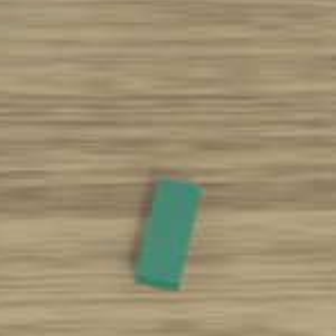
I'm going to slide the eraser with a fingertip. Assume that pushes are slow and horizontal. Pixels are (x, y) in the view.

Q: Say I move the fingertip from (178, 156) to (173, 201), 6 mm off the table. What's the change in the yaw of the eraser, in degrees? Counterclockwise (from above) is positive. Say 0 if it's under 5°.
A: 0
